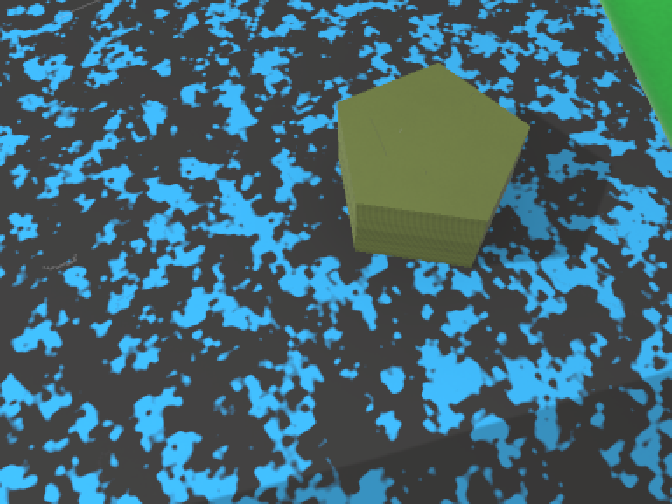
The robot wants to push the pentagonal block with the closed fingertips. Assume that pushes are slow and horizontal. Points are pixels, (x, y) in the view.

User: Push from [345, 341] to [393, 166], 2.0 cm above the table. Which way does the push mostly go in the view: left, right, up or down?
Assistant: up

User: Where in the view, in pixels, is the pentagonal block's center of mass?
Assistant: [425, 167]

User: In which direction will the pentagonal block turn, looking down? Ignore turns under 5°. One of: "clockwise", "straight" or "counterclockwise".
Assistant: clockwise
